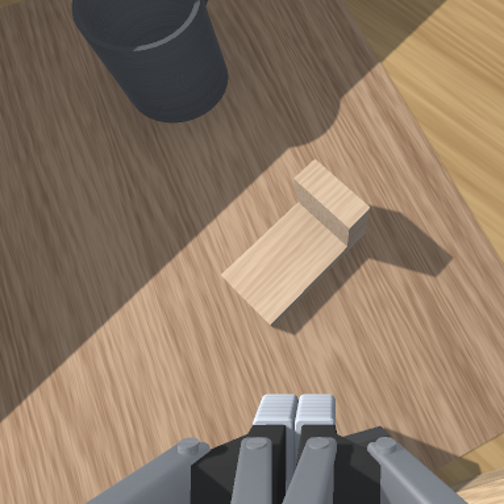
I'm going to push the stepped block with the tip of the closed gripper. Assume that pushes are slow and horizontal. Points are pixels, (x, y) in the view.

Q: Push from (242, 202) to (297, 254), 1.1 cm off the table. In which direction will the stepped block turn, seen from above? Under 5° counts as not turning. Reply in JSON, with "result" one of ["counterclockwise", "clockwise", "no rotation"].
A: {"result": "counterclockwise"}
